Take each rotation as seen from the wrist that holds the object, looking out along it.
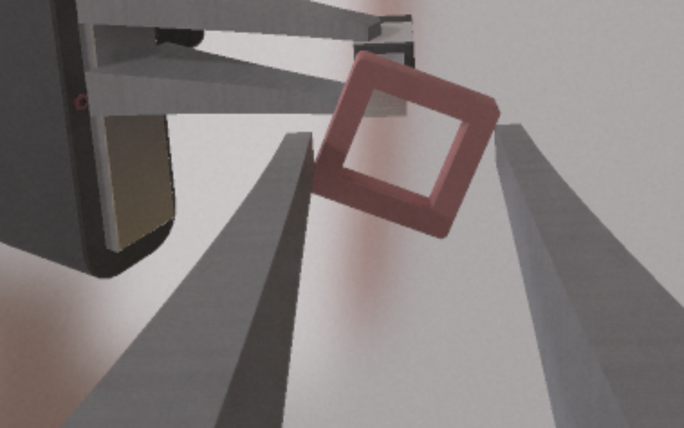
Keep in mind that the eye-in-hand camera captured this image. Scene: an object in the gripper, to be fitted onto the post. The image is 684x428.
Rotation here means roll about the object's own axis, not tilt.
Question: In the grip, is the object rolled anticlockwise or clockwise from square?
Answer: Clockwise

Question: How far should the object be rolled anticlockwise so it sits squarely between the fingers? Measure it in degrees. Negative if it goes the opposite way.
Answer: 24.0
